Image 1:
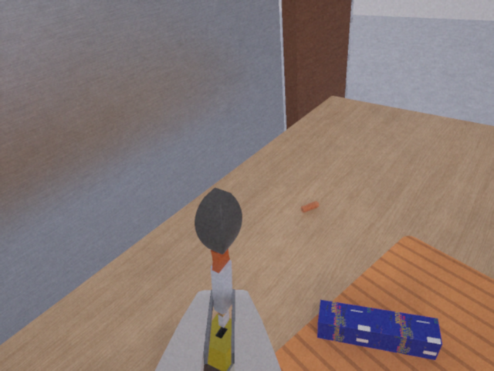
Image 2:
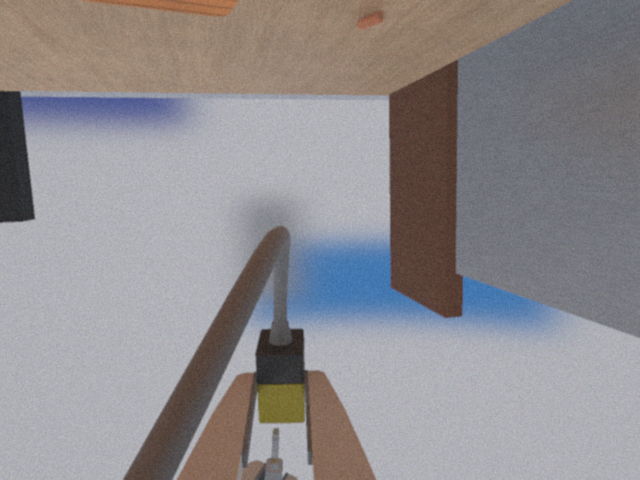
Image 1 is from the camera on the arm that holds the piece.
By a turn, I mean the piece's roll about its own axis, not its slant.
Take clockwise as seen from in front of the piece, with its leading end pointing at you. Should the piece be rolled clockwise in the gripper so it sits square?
yes
